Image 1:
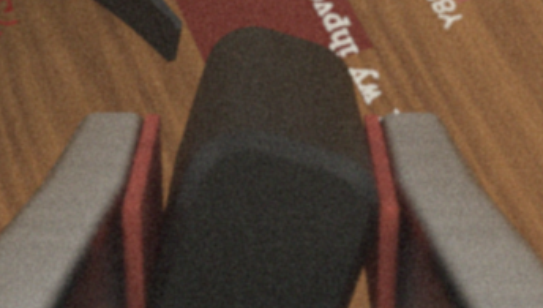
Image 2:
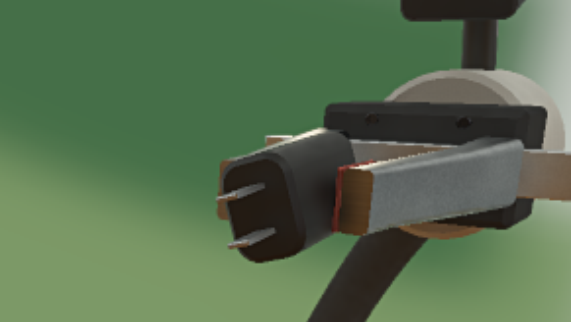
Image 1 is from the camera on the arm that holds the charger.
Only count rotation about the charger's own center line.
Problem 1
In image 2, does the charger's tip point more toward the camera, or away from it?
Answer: toward

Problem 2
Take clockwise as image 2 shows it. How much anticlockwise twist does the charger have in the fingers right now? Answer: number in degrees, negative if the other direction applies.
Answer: 18
